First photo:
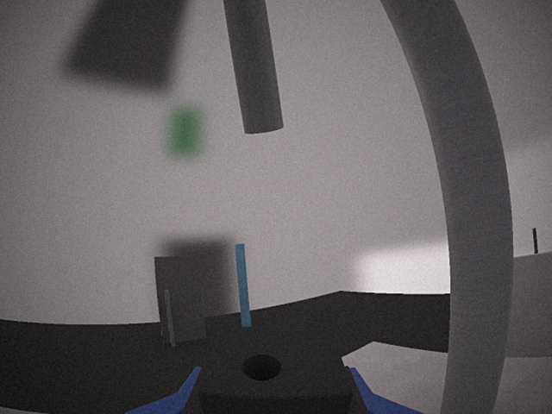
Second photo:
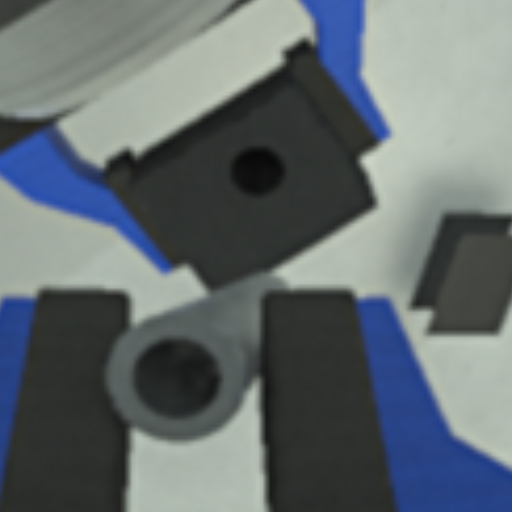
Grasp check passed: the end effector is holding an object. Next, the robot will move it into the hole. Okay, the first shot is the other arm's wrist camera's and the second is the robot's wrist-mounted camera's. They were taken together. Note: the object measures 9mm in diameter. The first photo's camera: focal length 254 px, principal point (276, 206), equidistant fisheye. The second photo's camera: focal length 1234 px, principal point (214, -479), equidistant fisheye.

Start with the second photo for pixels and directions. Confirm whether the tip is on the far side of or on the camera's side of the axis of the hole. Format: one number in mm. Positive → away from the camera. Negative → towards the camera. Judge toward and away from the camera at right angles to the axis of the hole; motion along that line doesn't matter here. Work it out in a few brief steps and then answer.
The second photo: tip at (265, 300), hole at (257, 171)
The first photo: tip at (264, 129), hole at (261, 367)
Let g be the gap along the axis, d the offset away from the second photo's camera, and s the offset to the right in the second photo
s ≈ 1.2 mm
In the second photo it looks 21.1 mm out along the axis: 0.27 g + 0.96 d - 0.01 s = 21.1
In the first photo it looks 46.9 mm out along the axis: 0.7 g + 0.57 d + 0.43 s = 46.9
Solving: g = 62.7 mm, d = 4.4 mm
=> 4.4
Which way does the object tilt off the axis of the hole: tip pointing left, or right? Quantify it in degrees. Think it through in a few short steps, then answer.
Tip at (265, 300)
50 mm back along its center line: (244, 319)
If it were straight, that would be at (267, 448)
The difference has a component of 22.1 px left
At about 8.71 px/mm, that's 22.1 / 8.71 = 2.5 mm
Its rear end leans asin(2.5 / 50) = 3° that way, so its tip points right
=> 3 deg right
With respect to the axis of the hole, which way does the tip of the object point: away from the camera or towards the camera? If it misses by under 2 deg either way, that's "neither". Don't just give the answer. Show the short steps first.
Tip at (265, 300)
50 mm back along its center line: (244, 319)
If it were straight, that would be at (267, 448)
The difference has a component of 119.4 px towards the camera
At about 7.21 px/mm, that's 119.4 / 7.21 = 16.6 mm
Its rear end leans asin(16.6 / 50) = 19° that way, so its tip points away from the camera
=> away
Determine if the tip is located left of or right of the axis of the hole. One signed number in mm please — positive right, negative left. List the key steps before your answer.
Tip at (265, 300), hole at (257, 171)
Gap along the axis ≈ 62.9 mm
Pushed straight in, it lands at (263, 189)
Its miss has a component of 6.2 px right
Scale that way ≈ 4.97 px/mm
Offset = 6.2 / 4.97 = 1.2 mm
=> 1.2
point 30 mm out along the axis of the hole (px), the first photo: (258, 274)
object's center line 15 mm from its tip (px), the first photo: (254, 64)
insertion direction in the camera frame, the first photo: [0.00, 0.99, 0.16]
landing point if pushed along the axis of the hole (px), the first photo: (266, 357)
